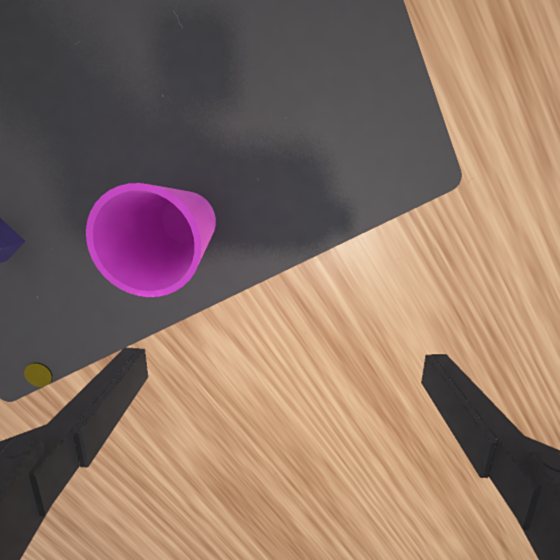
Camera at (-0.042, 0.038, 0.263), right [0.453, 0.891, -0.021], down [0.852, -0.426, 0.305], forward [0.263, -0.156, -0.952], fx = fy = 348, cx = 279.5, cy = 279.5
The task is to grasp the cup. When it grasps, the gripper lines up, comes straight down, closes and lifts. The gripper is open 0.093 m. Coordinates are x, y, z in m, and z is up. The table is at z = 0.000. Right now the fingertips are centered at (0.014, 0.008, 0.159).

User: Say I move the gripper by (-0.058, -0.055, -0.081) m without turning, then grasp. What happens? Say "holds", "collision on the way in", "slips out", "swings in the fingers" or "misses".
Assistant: holds

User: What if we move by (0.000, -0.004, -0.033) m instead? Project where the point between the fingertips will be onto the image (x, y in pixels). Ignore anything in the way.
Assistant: (275, 327)

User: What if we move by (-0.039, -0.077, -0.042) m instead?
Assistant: (96, 313)

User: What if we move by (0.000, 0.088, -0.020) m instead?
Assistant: (505, 238)

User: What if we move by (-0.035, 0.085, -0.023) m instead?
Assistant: (463, 147)

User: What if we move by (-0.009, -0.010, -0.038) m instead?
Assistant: (255, 312)

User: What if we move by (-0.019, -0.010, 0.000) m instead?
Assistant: (232, 332)

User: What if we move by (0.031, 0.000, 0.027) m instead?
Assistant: (331, 500)
